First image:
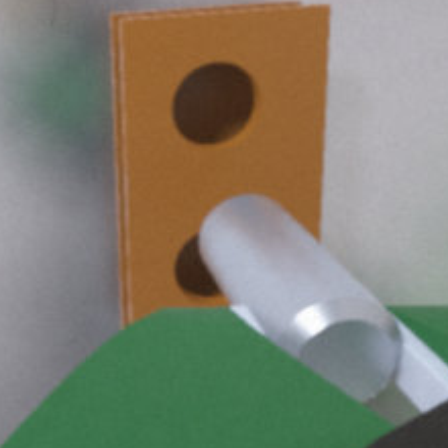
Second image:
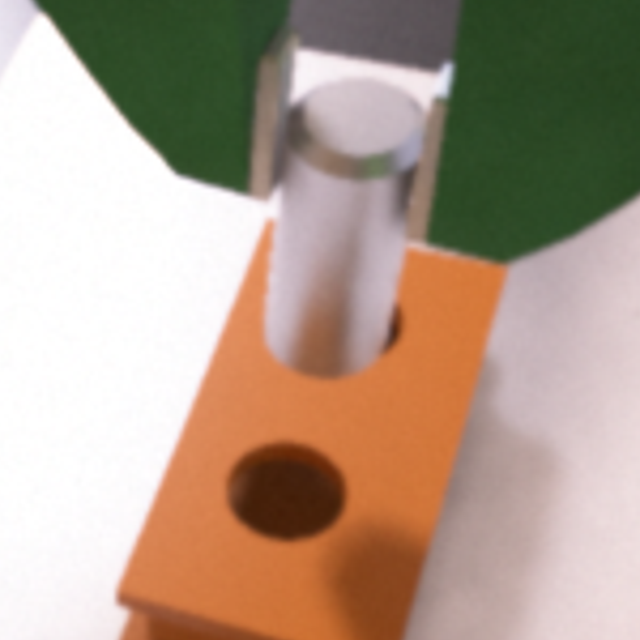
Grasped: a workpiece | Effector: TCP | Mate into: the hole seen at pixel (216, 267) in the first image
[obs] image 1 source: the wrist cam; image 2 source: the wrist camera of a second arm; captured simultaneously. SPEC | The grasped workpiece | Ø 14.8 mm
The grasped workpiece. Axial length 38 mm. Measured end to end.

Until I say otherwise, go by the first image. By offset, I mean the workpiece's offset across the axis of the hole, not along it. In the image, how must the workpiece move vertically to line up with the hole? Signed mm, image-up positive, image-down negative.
-12.4 mm
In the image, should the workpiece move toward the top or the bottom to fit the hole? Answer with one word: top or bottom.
bottom
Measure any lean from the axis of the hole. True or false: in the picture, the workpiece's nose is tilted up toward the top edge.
True
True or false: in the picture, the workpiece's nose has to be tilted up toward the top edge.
False
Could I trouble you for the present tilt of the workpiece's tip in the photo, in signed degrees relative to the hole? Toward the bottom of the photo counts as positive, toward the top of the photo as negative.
-2°
